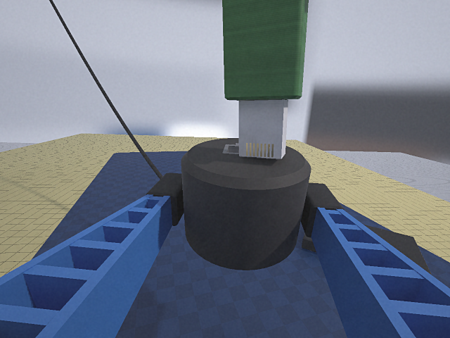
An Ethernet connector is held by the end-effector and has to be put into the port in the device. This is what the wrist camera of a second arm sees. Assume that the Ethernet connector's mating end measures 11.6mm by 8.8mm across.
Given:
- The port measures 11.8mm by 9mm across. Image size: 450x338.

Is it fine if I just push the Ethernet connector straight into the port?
No. Tilt the Ethernet connector's tail end 4 degrees right and 7 degrees toward the camera, pivoting on its tip. Turn it 17 degrees counterclockwise, as seen from its tail end. Shift the Ethernet connector 4.8 mm left and 7.0 mm away from the camera. Then guide it straight in.
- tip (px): (262,155)
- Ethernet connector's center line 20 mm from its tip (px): (264,78)
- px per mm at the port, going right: 3.2
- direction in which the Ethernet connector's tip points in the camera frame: [0.02, 0.96, 0.28]

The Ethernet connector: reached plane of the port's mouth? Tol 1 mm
yes
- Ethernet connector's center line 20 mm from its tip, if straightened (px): (270,78)
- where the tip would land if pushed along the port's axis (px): (262,159)
